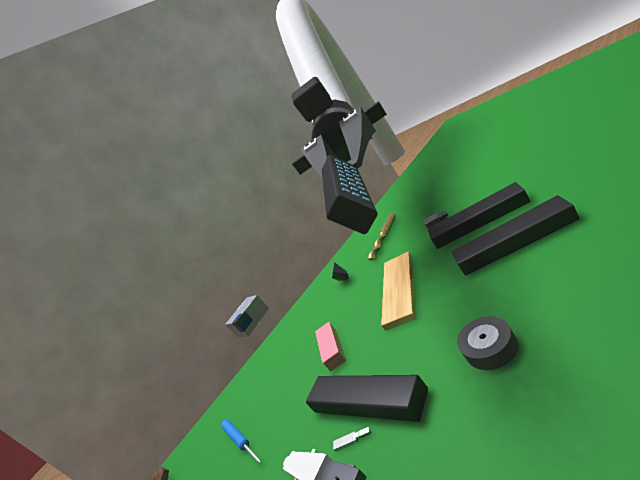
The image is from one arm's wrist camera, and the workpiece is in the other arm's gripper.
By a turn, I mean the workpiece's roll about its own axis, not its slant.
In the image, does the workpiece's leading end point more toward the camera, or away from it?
toward
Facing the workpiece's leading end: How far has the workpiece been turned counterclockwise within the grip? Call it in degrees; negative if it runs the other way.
30
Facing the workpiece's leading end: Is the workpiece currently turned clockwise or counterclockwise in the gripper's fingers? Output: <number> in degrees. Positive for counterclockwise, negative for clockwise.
30
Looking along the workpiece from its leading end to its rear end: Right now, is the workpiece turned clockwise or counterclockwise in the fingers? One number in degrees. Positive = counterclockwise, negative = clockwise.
30
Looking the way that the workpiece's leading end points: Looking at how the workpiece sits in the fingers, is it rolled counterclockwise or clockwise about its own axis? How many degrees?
clockwise, 30 degrees
